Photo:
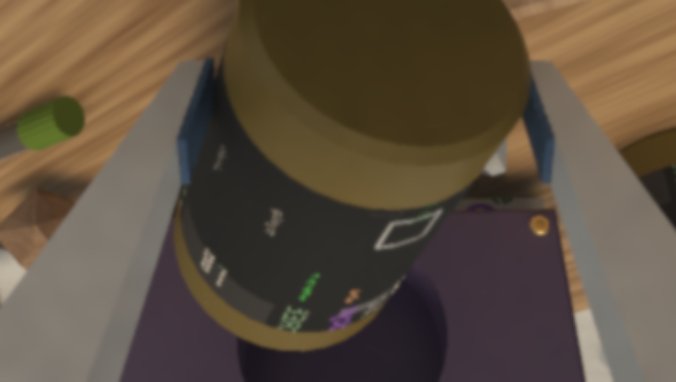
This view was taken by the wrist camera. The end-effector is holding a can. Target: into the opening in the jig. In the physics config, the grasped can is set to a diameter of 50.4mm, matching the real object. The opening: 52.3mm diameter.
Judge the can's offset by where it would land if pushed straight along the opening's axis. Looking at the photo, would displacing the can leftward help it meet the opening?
No

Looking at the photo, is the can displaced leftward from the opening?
Yes

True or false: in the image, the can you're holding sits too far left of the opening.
True

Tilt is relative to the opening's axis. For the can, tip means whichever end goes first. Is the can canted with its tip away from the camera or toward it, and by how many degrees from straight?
Tip toward the camera, 2°

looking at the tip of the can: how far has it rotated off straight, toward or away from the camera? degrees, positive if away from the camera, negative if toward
-2°

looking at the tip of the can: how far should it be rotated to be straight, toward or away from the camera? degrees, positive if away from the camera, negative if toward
+2°

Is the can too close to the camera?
No.

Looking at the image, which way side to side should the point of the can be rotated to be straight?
Right
